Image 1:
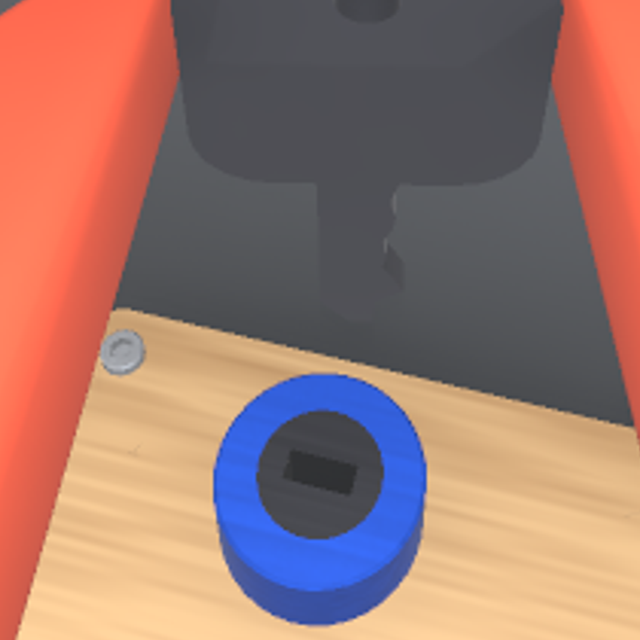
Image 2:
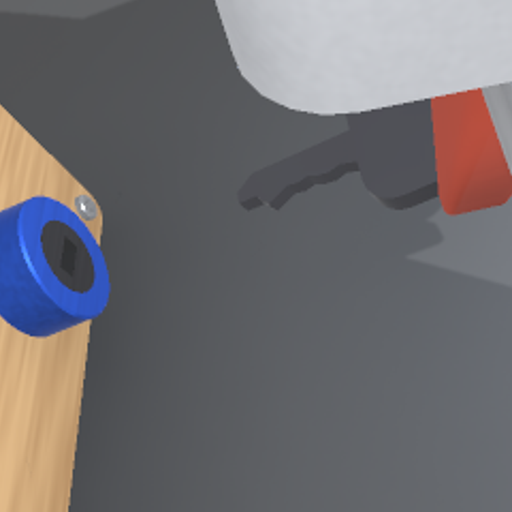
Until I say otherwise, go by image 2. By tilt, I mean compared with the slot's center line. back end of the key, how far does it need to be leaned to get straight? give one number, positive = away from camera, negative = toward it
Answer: +2°
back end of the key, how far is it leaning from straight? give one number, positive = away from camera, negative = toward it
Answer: -2°
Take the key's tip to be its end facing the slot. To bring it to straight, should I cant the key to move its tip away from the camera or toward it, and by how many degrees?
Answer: Tip toward the camera, 2°
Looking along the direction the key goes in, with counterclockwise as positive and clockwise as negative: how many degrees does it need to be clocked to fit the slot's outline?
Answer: -13°
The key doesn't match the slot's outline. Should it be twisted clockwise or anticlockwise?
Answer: clockwise
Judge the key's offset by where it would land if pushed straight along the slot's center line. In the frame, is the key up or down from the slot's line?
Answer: It's down from the line in the frame.
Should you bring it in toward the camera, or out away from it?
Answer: Out away from it
